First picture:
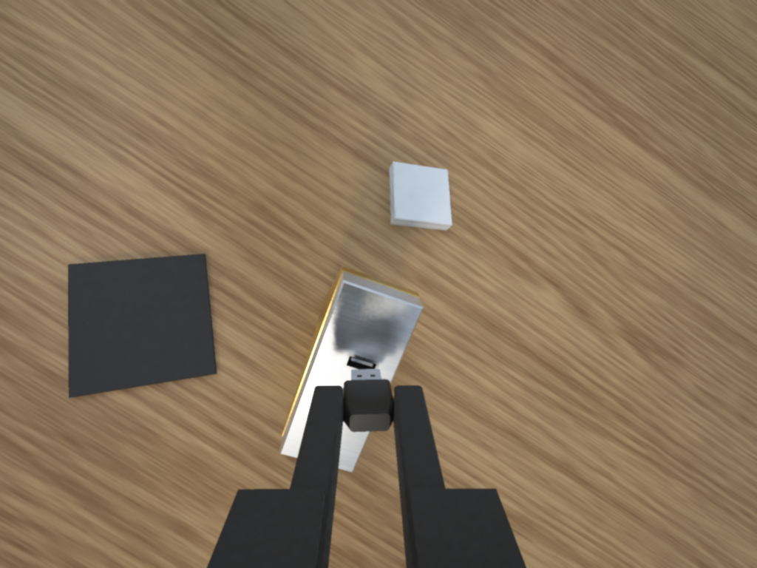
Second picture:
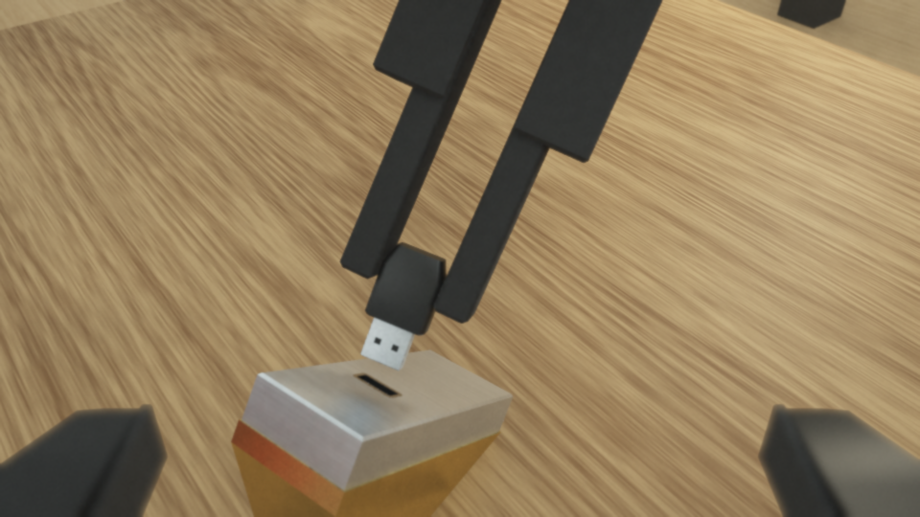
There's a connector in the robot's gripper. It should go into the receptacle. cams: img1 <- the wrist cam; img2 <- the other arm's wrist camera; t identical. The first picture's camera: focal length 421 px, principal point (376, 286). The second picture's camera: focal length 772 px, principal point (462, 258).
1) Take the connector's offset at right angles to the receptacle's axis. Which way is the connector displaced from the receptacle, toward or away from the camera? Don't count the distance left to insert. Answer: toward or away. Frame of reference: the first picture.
away
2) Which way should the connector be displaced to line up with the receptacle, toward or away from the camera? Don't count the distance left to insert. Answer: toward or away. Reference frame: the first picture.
toward
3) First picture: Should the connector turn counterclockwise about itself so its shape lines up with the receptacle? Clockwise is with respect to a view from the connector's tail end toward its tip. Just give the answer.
No
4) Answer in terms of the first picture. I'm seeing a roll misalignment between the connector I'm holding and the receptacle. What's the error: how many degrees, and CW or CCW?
20° CCW
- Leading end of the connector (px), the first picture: (365, 373)
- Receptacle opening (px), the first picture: (361, 364)
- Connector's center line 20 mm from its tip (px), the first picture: (367, 400)
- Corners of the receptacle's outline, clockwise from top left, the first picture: (349, 355), (376, 364), (372, 373), (345, 365)
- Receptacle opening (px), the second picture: (377, 385)
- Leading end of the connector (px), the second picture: (381, 361)
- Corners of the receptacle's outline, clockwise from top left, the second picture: (356, 376), (365, 374), (398, 394), (389, 396)
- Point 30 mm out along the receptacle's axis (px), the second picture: (413, 287)
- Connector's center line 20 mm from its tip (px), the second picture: (405, 296)
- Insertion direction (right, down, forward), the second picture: [-0.35, 0.92, 0.15]
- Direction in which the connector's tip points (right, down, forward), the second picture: [-0.35, 0.92, 0.15]
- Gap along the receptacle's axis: 6.8 mm
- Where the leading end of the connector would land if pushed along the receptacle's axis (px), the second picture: (373, 382)
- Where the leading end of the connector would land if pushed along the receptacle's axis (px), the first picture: (364, 366)
